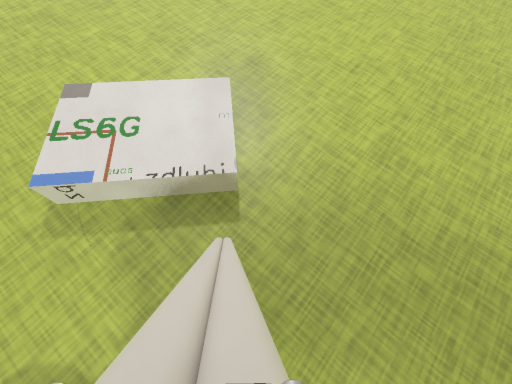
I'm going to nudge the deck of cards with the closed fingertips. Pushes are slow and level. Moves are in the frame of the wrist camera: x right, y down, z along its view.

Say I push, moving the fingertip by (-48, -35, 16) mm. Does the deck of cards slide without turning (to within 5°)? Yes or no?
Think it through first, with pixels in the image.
The push goes from (223, 251) to (128, 172).
In the image, it goes mostly left.
The center of mass is at (149, 135).
The push's line passes below the center of mass.
Pushing left, below the center of mass, turns it clockwise.
Answer: No
